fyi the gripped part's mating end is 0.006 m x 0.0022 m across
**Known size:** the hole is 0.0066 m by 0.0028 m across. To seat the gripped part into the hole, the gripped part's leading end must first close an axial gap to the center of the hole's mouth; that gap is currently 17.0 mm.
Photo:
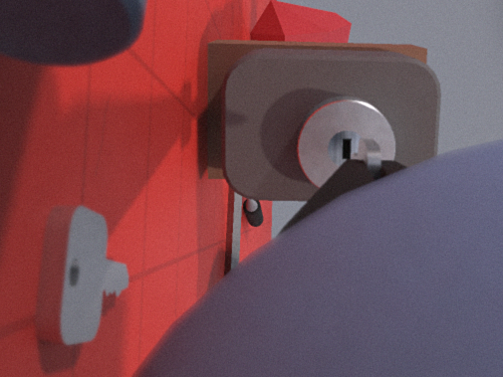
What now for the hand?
Shift the gripped part 1.0 mm to the left and 1.1 mm toward the bottom of the picture. Then guide it straight in.
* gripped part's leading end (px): x=354, y=157
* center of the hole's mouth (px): x=346, y=148
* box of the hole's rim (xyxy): [341, 138, 351, 159]
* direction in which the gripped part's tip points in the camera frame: [-0.06, -0.16, 0.98]
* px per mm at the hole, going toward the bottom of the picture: 3.1
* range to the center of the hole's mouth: 20.9 cm
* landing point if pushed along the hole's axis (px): x=349, y=145
